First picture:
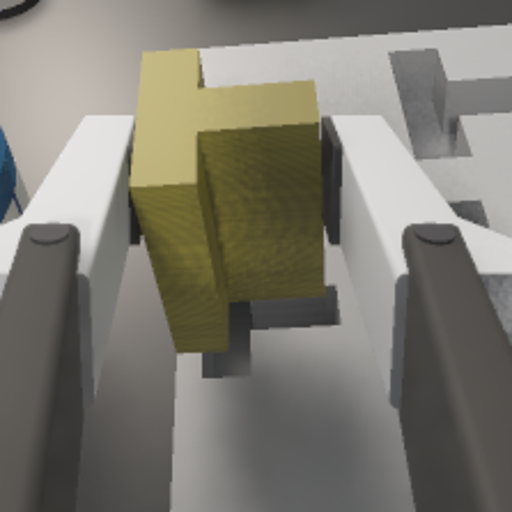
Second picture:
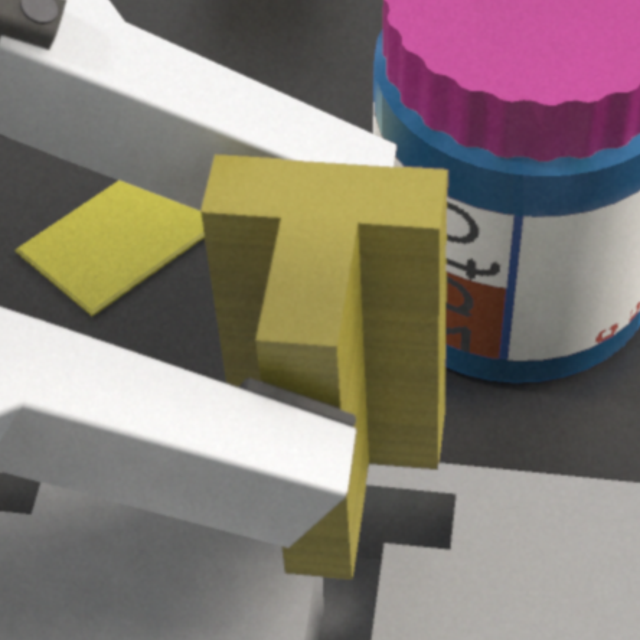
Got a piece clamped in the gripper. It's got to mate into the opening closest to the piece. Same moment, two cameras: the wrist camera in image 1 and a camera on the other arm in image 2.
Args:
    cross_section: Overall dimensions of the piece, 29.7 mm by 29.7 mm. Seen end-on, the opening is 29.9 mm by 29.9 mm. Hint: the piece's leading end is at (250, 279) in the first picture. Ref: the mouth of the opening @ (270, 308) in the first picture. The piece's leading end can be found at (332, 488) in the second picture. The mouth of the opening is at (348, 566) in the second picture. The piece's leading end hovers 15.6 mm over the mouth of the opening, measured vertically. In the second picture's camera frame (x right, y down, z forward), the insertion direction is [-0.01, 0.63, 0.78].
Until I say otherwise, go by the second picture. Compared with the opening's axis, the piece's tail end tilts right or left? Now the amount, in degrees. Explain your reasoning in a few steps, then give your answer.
Tip at (332, 488)
50 mm back along its center line: (314, 256)
If it were straight, that would be at (327, 258)
The difference has a component of 12.3 px left
At about 8.22 px/mm, that's 12.3 / 8.22 = 1.5 mm
Its tail end leans asin(1.5 / 50) = 2° that way, so its tip points right
=> Left, 2°
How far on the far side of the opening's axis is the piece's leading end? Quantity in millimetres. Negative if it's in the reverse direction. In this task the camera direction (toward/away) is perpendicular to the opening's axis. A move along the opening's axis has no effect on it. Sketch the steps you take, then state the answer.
The second picture: tip at (332, 488), opening at (348, 566)
The first picture: tip at (250, 279), opening at (270, 308)
Let g be the gap along the axis, d the offset away from the second picture's camera, and s the offset to the right in the second picture
s ≈ -2.2 mm
In the second picture it looks 11.1 mm out along the axis: 0.52 g + 0.85 d + 0.01 s = 11.1
In the first picture it looks -3.4 mm across the axis (right is positive): -1.0 d - 0.1 s = -3.4
Solving: g = 15.5 mm, d = 3.6 mm
=> 3.6
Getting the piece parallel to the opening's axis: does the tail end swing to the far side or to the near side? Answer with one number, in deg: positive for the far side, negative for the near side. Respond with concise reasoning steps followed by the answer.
If it were straight, the piece would be seen about 34° from end-on
It's seen about 34° from end-on
Its tail end leans 34 - 34 = 0°
=> 0
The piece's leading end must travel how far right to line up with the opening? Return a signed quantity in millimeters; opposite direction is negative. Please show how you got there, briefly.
Tip at (332, 488), opening at (348, 566)
Gap along the axis ≈ 15.6 mm
Pushed straight in, it lands at (333, 546)
Its miss has a component of 14.6 px left
Scale that way ≈ 6.62 px/mm
Offset = 14.6 / 6.62 = 2.2 mm
=> 2.2
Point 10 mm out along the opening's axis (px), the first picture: (267, 282)
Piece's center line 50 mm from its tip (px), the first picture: (227, 113)
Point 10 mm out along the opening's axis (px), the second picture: (348, 530)
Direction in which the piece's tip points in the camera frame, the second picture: [0.02, 0.63, 0.77]
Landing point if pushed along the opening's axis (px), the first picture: (256, 320)
